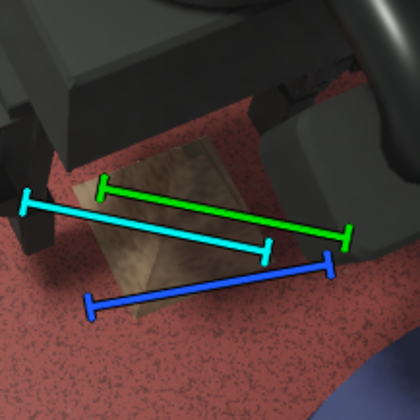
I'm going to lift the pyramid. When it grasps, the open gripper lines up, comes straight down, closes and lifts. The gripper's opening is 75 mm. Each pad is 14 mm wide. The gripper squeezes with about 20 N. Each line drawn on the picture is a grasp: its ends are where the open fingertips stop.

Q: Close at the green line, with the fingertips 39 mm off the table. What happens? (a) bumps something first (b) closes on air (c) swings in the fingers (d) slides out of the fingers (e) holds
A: d
